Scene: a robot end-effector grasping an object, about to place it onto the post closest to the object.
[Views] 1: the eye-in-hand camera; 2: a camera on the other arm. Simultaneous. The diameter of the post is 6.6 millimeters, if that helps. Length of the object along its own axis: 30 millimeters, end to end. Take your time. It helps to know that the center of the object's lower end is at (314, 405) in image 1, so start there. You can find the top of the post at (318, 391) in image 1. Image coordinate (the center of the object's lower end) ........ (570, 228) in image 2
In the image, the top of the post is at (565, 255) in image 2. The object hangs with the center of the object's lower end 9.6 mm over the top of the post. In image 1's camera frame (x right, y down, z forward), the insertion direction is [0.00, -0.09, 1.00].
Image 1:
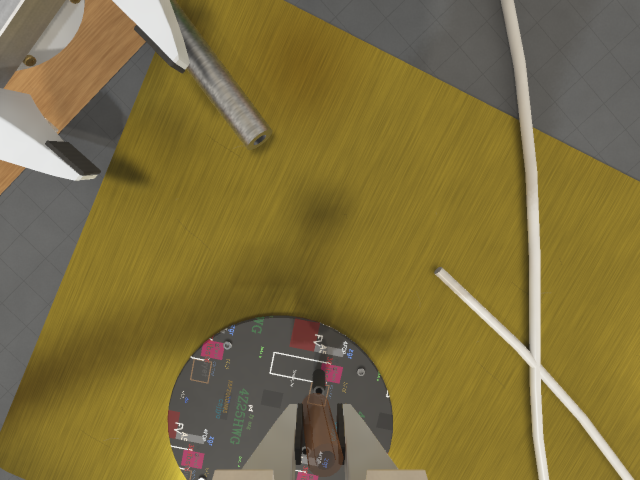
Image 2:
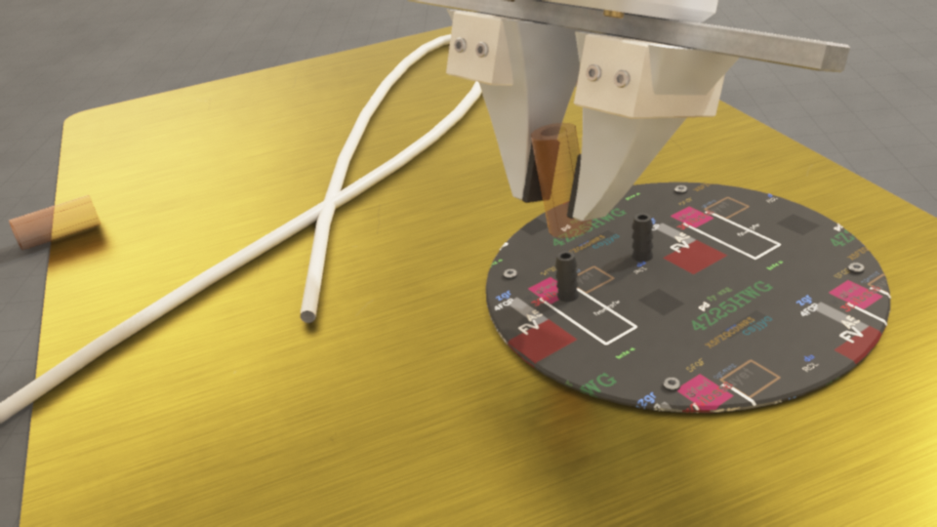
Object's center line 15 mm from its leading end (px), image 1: (319, 429)

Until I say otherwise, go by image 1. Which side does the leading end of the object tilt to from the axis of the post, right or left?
Left

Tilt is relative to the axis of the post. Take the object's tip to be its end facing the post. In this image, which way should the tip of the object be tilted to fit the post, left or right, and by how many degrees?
Right, 8 degrees
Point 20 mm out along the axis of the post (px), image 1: (318, 420)
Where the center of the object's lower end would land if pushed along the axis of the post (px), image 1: (315, 393)

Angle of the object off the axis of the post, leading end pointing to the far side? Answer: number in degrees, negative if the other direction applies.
0
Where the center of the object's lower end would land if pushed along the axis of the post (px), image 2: (571, 256)
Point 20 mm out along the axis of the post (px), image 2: (562, 196)

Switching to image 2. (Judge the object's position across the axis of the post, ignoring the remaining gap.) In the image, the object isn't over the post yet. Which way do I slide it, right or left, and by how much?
Left, 1.8 mm

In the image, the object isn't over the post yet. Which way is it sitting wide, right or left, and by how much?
Right, 1.8 mm
